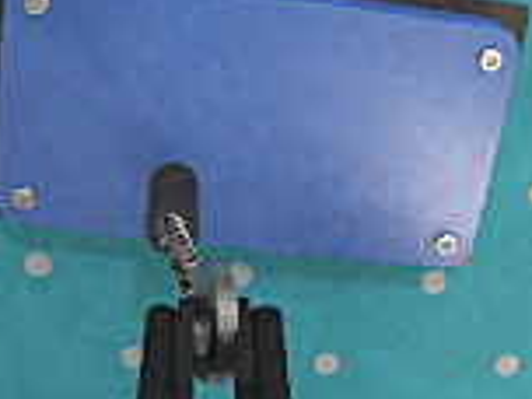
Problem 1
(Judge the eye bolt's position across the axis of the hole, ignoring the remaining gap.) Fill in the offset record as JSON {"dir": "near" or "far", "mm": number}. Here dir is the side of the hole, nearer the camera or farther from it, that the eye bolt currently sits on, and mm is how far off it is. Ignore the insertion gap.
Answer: {"dir": "near", "mm": 6.3}
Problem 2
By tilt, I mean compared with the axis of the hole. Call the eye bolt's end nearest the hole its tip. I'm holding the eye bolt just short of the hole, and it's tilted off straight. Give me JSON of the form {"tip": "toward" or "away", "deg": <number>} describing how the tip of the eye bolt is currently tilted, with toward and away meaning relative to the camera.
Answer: {"tip": "away", "deg": 3}
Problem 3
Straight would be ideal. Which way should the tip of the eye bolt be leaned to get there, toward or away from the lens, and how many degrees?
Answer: Toward the lens, 3°
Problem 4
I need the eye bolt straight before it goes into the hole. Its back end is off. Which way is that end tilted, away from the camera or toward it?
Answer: Toward the camera.
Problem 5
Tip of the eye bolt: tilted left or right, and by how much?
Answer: Left by 11°
